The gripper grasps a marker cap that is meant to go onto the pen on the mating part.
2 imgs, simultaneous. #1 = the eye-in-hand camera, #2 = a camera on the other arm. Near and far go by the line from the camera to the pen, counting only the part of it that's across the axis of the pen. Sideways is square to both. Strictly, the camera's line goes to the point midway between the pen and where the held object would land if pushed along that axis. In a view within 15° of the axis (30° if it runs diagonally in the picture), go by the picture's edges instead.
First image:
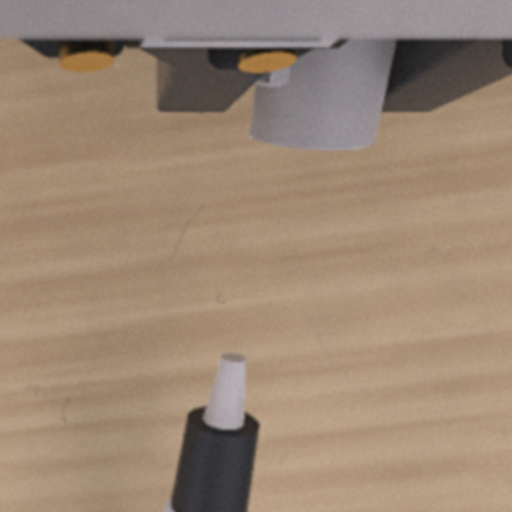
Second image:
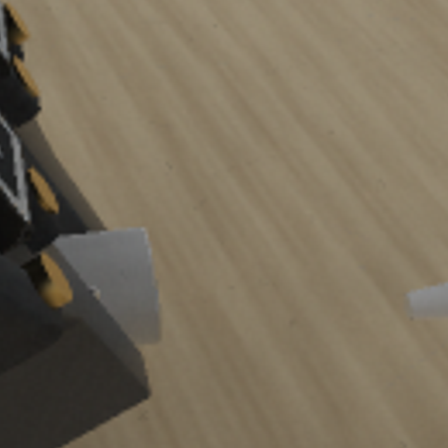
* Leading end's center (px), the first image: x=309, y=139
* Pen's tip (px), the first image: x=233, y=357
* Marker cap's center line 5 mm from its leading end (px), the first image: x=318, y=90
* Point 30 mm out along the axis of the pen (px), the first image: x=275, y=109
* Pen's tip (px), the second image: x=407, y=306
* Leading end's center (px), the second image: x=153, y=284
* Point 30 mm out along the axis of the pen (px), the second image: x=139, y=344
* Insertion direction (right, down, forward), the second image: [0.96, -0.15, 0.22]
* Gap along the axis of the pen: 27.8 mm
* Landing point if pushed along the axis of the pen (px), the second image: x=404, y=251
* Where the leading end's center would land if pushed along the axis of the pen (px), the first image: x=265, y=377

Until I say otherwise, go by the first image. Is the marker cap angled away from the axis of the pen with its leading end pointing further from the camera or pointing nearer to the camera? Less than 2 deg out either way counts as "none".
none

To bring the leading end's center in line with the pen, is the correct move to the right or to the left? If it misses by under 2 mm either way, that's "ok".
Left

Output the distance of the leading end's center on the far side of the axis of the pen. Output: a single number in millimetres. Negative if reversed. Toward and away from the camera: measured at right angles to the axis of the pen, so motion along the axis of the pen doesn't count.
-5.0

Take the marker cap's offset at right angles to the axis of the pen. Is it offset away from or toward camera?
Toward

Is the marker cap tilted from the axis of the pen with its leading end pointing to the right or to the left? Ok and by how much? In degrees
0 deg
